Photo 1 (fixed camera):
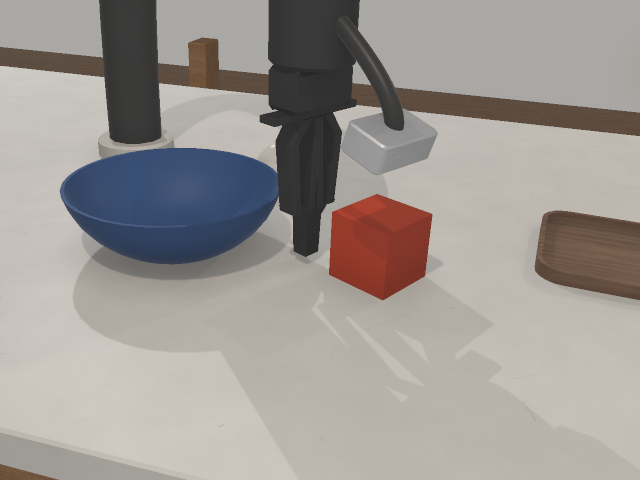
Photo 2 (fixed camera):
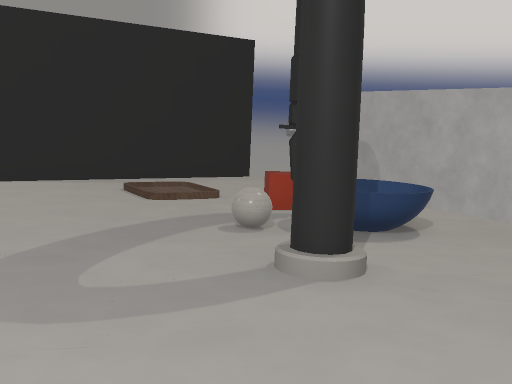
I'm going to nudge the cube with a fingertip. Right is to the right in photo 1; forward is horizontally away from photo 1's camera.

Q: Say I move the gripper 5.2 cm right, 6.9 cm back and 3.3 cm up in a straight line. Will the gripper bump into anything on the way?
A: Yes.
